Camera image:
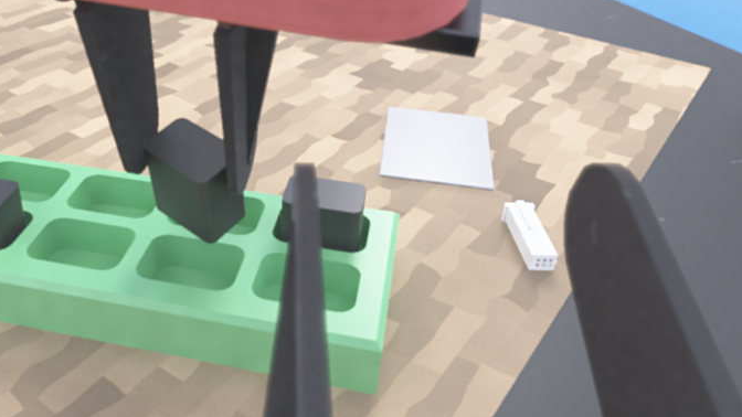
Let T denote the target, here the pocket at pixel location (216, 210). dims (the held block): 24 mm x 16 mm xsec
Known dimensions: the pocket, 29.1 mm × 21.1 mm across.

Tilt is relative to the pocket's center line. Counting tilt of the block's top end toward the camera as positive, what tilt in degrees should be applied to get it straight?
-13°
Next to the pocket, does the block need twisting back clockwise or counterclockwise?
counterclockwise
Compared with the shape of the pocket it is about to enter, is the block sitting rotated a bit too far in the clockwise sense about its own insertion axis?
Yes
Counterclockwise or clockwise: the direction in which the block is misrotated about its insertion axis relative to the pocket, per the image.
clockwise
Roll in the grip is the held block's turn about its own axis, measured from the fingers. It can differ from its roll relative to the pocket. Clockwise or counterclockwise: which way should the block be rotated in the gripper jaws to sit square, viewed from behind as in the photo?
Counterclockwise
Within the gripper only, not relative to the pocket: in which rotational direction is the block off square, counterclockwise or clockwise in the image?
Clockwise
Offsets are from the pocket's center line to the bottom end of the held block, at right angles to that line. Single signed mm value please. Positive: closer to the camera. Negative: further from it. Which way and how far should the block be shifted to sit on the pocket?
-15.4
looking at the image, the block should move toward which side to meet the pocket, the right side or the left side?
the right side
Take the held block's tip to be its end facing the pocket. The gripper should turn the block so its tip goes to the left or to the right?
So the tip goes to the left.
